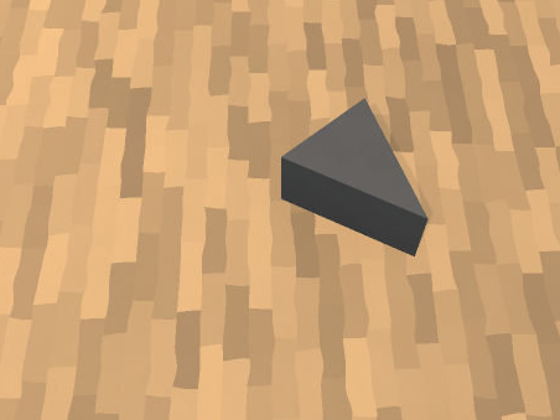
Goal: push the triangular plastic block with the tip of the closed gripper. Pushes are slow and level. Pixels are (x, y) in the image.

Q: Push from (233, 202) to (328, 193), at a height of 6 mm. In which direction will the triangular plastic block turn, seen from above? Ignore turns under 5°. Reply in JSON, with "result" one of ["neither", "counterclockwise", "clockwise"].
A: {"result": "clockwise"}
